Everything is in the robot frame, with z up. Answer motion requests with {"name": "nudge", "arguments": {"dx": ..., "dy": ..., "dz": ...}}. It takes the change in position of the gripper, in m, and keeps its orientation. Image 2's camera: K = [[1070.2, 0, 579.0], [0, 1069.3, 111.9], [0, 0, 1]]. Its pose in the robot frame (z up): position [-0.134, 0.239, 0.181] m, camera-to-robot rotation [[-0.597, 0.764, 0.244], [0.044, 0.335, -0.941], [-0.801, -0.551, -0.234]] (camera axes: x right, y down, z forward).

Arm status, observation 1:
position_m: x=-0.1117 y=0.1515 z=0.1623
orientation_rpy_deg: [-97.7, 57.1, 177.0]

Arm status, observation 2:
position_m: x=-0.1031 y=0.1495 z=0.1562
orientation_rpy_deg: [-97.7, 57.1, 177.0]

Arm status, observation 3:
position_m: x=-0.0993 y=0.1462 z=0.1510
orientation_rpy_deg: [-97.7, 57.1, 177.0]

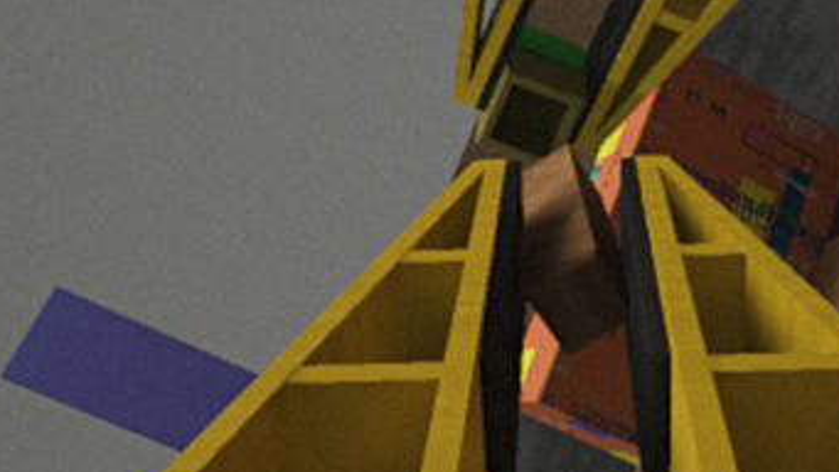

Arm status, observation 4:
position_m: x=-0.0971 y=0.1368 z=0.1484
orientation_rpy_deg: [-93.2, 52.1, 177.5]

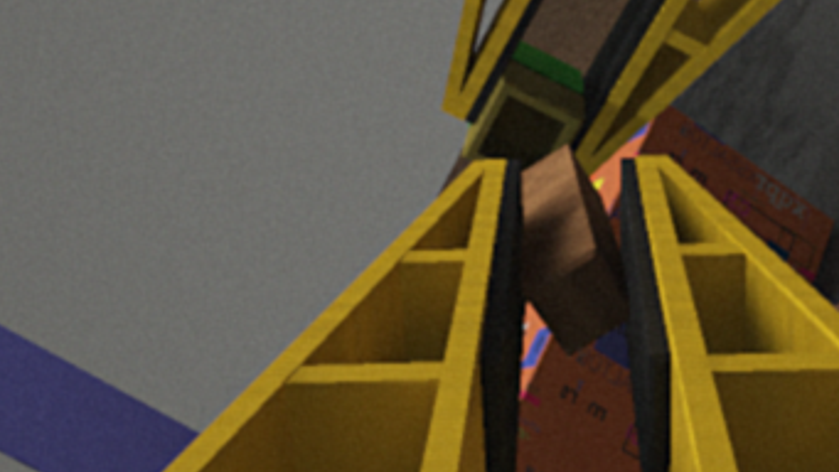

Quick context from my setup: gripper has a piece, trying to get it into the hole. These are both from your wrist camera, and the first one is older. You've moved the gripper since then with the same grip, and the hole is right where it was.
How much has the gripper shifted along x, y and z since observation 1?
x=0.0146 y=-0.0147 z=-0.0139

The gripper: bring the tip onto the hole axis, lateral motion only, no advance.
{"name": "nudge", "arguments": {"dx": 0.0008, "dy": -0.0002, "dz": 0.0049}}
